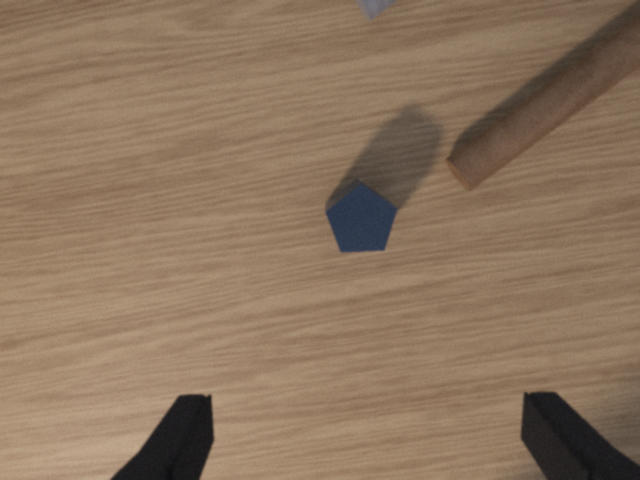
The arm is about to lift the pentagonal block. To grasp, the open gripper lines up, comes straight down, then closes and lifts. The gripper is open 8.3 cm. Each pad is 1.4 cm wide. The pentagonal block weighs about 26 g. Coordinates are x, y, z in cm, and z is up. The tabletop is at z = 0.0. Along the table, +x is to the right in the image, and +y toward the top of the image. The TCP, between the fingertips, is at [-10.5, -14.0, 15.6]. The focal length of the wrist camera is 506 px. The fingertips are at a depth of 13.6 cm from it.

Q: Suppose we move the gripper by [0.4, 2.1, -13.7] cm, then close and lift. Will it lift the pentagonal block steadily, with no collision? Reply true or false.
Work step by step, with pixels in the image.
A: Open fingertips: [275, 240] and [433, 238]
Their height above the table: 2.0 cm
Way in: clear.
The fingers overlap it by 1.5 cm from their tips.
Width at the pads: 2.7 cm
Once gripped, the pads press on it about 20° from head-on.
Weight: about 26 g
Center of mass: [359, 216], 1.2 cm horizontally from the middle of where it's gripped
The pads can hold that.
Answer: true

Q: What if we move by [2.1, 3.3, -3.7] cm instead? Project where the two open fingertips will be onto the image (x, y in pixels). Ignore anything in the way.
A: [296, 264] and [550, 261]

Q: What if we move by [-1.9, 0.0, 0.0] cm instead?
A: [142, 416] and [449, 414]

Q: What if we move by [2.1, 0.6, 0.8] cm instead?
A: [287, 414] and [619, 412]

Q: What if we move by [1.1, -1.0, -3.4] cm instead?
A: [268, 389] and [514, 387]
